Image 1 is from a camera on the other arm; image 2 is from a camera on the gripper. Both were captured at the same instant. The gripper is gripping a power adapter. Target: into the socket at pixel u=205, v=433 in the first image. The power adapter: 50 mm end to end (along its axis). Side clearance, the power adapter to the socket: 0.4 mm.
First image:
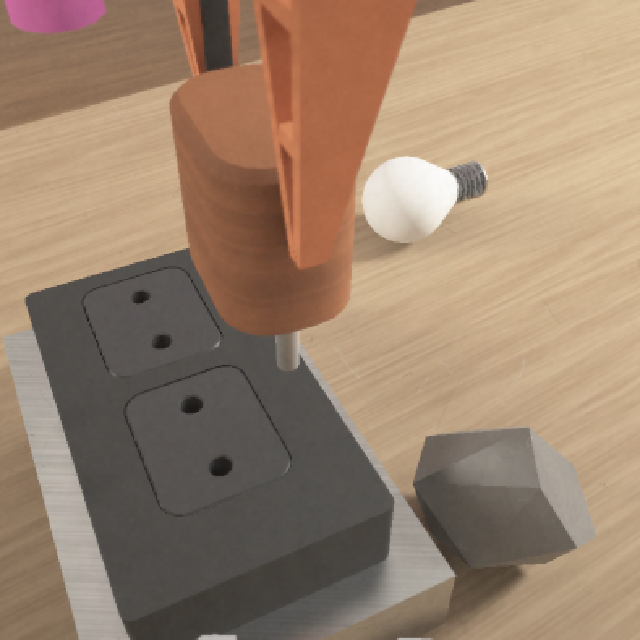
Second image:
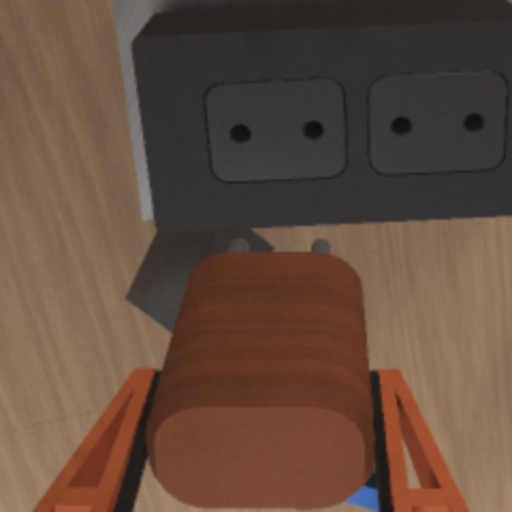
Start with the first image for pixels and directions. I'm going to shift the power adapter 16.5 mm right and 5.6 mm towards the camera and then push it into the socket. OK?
No. That move goes the wrong way. Twist the power adapter 2° counterclockwise, as seen from its back end. Shift the power adapter 16.5 mm left and 5.6 mm towards the camera. Then slide it straight in.
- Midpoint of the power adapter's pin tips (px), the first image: (270, 333)
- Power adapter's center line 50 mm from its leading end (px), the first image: (260, 111)
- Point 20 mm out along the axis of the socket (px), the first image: (193, 371)
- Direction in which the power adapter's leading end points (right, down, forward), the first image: [-0.01, 0.71, 0.71]
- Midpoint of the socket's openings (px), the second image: (276, 131)
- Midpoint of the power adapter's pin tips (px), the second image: (280, 244)
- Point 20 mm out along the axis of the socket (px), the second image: (272, 174)
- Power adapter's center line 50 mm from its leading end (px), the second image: (259, 459)
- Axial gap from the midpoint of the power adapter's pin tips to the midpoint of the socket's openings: 22.2 mm
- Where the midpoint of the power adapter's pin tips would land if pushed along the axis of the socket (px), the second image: (283, 190)
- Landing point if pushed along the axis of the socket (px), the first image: (276, 404)
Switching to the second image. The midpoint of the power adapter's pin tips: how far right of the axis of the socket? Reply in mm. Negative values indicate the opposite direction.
3.0
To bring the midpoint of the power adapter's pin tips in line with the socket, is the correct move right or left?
Left
